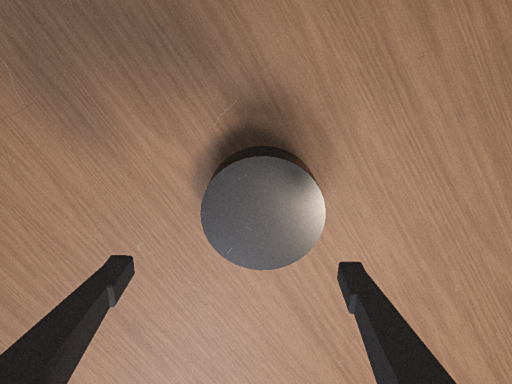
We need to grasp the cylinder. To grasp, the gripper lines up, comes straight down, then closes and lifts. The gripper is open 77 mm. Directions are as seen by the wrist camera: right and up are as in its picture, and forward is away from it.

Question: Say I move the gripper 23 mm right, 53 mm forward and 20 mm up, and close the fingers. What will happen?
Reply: A finger hits the cylinder on the way in.

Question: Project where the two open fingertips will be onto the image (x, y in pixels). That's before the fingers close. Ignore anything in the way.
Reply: (213, 205) and (358, 209)
